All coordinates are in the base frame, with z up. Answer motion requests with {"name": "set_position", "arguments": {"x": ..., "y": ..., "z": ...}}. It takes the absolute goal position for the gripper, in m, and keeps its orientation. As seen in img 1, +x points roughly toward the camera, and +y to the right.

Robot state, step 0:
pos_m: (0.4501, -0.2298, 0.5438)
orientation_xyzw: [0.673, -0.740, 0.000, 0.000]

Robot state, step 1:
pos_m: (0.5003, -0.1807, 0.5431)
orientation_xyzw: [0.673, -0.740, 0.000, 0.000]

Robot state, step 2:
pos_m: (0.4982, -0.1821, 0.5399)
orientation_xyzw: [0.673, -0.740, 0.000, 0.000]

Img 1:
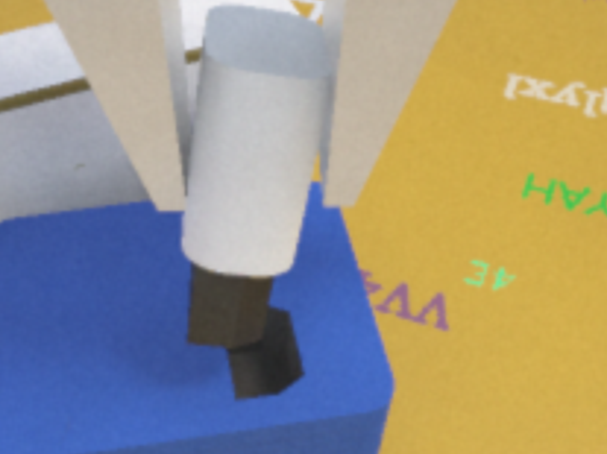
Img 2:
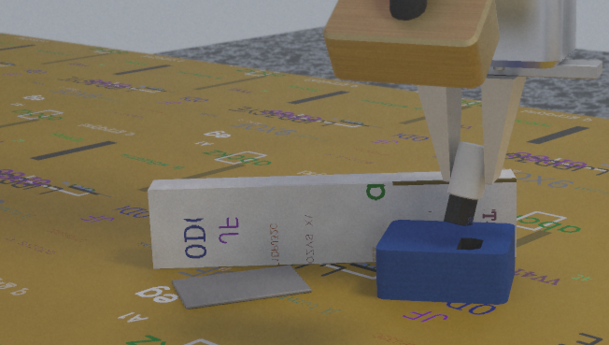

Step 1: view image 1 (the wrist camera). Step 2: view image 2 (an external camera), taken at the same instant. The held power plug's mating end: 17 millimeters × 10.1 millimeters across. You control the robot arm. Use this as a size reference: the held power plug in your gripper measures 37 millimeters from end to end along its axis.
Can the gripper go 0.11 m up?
{"name": "set_position", "arguments": {"x": 0.4982, "y": -0.1821, "z": 0.6499}}
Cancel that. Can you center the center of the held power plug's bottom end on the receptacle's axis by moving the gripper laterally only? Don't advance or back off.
{"name": "set_position", "arguments": {"x": 0.4978, "y": -0.1768, "z": 0.5399}}
